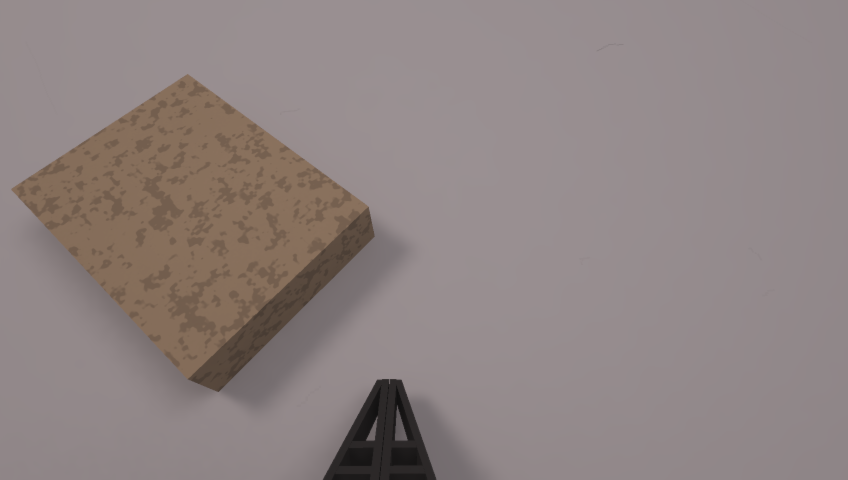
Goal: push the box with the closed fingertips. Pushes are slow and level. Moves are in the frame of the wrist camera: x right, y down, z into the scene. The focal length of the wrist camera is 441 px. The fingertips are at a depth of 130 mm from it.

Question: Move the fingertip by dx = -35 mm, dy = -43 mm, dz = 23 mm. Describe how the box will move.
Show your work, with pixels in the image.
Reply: The push goes from [389, 389] to [294, 242].
In the image, it goes mostly up.
The center of mass is at [201, 213]. Projected to the push's height, it's at [205, 218].
The push's line passes right of the center of mass.
Pushing up, right of the center of mass, turns it counterclockwise.
Answer: It slides, and turns counterclockwise by about 10° (seen from above).
